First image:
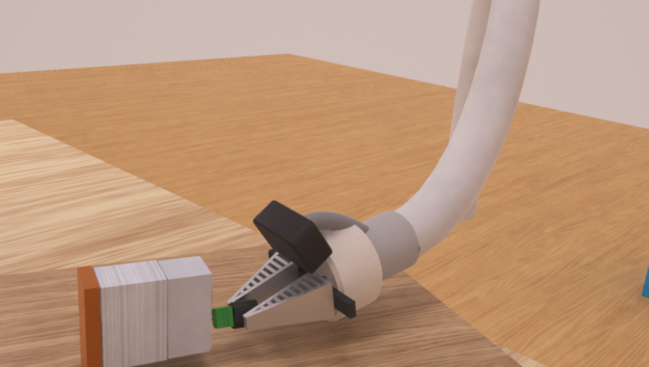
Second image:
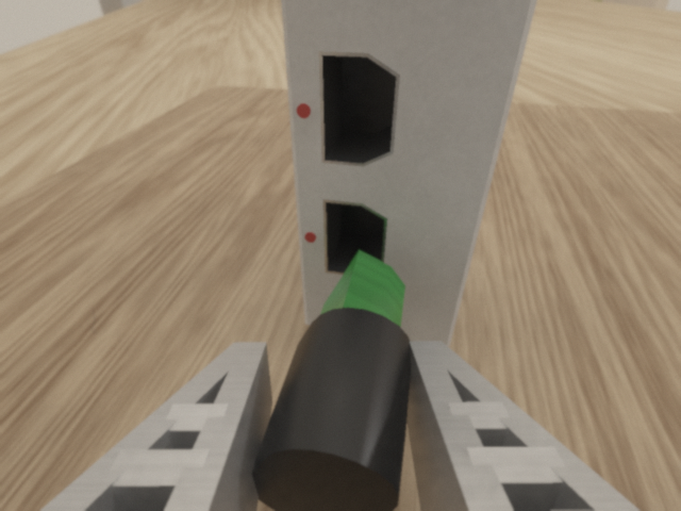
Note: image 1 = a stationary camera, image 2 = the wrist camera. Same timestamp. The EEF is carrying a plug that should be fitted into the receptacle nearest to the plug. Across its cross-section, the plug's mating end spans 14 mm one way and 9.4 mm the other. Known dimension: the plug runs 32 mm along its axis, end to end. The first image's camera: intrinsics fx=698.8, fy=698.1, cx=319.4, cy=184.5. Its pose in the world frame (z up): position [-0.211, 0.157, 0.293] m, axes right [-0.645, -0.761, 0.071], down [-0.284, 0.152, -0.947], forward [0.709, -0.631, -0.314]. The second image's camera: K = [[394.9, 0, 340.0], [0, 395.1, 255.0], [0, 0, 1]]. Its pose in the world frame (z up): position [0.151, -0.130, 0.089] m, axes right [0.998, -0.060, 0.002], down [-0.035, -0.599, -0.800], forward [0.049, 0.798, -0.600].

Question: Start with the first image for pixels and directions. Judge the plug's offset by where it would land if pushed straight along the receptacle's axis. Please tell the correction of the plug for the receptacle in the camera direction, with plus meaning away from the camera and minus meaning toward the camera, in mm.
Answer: -5.4 mm
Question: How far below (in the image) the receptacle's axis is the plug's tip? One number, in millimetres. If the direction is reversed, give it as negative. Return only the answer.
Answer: 3.3
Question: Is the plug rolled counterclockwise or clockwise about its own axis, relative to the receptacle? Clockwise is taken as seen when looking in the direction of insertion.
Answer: clockwise
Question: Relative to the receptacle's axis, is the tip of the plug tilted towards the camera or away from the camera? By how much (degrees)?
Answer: 0°
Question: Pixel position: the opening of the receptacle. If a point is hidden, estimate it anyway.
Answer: [207, 314]
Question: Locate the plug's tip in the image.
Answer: [213, 318]
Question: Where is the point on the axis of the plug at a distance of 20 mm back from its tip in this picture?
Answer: [240, 314]
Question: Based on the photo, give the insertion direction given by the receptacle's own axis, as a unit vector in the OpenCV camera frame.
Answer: [-0.90, 0.07, -0.43]
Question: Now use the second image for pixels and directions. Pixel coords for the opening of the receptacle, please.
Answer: [354, 241]
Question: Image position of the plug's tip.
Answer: [365, 290]
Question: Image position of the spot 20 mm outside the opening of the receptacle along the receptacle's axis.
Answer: [327, 328]
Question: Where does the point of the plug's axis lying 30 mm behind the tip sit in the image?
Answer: [322, 478]
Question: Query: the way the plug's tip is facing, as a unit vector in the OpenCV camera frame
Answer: [0.20, -0.60, 0.78]
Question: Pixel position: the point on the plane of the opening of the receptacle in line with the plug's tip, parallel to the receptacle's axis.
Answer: [370, 269]
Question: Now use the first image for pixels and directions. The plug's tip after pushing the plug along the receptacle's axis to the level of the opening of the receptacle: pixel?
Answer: [205, 319]
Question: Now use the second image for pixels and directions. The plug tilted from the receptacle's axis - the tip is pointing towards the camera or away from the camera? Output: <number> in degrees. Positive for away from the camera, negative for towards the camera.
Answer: -1
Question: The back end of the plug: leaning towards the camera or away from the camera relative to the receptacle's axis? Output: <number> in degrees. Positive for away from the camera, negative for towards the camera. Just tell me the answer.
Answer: 1
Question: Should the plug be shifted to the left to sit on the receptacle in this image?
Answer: Yes
